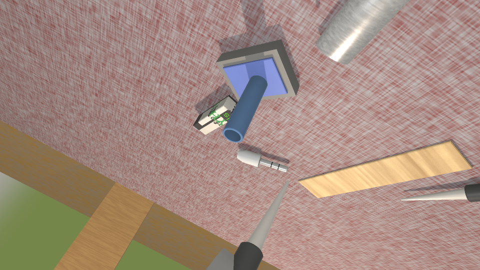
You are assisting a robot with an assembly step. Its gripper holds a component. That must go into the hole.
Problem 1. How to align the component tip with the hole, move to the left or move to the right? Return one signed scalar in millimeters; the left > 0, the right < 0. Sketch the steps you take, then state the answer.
Tip at (288, 181), hole at (232, 135)
Gap along the axis ≈ 9.1 mm
Pushed straight in, it lands at (291, 169)
Its miss has a component of 67.6 px to the right
Scale that way ≈ 1.56 px/mm
Offset = 67.6 / 1.56 = 43.3 mm
Answer: +43.3
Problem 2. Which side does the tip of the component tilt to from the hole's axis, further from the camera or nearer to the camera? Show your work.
Tip at (288, 181)
50 mm back along its center line: (252, 248)
If it were straight, that would be at (264, 257)
The difference has a component of 2.8 px nearer to the camera
At about 0.61 px/mm, that's 2.8 / 0.61 = 4.6 mm
Its rear end leans asin(4.6 / 50) = 5° that way, so its tip points further from the camera
Answer: further
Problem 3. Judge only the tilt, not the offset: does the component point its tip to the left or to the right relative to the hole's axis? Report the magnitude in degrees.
9 degrees right
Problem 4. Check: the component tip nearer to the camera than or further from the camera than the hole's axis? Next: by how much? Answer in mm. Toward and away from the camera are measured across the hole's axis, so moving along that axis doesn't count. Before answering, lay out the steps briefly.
Tip at (288, 181), hole at (232, 135)
Gap along the axis ≈ 9.1 mm
Pushed straight in, it lands at (291, 169)
Its miss has a component of 9.9 px further from the camera
Scale that way ≈ 0.88 px/mm
Offset = 9.9 / 0.88 = 11.2 mm
Answer: 11.2 mm further
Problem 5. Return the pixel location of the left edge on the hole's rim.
(224, 132)
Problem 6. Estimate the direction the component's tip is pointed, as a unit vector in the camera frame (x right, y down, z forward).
[0.48, -0.61, 0.64]
